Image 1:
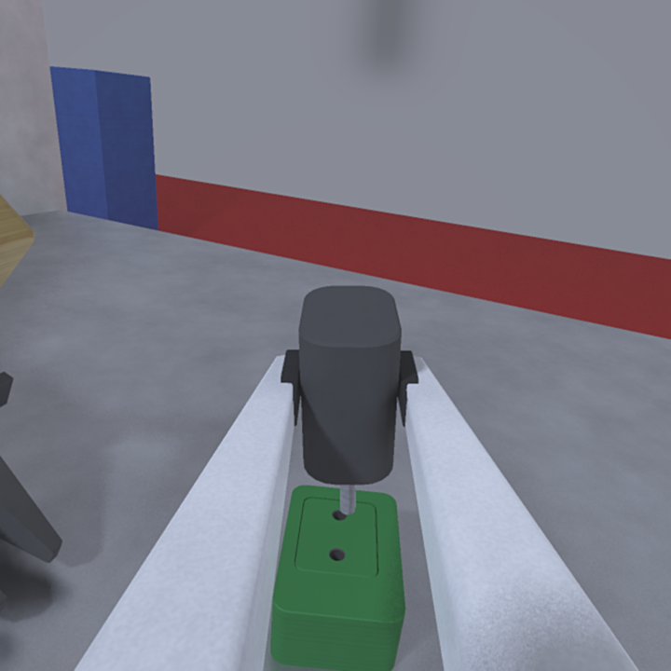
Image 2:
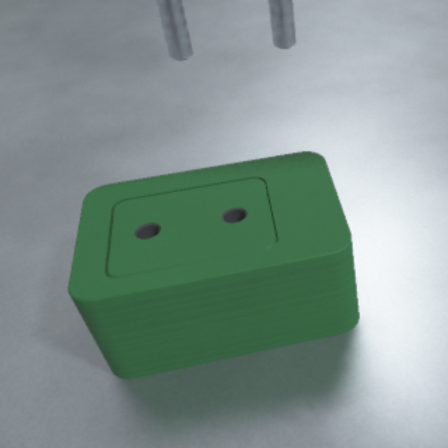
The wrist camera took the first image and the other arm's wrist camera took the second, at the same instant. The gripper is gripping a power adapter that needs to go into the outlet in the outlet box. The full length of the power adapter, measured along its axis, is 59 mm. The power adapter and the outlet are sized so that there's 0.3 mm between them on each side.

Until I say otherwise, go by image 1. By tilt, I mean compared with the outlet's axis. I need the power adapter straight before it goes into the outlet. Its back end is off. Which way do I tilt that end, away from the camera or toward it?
Away from the camera.

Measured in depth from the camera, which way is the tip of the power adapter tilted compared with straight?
Away from the camera

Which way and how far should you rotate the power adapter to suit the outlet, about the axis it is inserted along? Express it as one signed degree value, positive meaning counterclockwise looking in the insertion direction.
-2°

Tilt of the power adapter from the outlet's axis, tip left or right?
Right

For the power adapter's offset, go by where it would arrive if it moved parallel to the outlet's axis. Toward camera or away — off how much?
16.9 mm toward the camera.

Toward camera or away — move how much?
16.9 mm away from the camera.
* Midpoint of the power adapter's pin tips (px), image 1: [347, 486]
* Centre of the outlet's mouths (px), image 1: [338, 533]
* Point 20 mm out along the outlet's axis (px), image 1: [343, 490]
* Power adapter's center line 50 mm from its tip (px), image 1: [349, 341]
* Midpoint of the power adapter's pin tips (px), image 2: [234, 50]
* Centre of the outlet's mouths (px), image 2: [191, 222]
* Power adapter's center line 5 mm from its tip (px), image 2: [229, 23]
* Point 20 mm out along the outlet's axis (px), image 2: [165, 143]
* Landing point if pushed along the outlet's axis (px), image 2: [267, 208]
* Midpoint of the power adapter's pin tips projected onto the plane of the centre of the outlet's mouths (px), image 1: [336, 572]
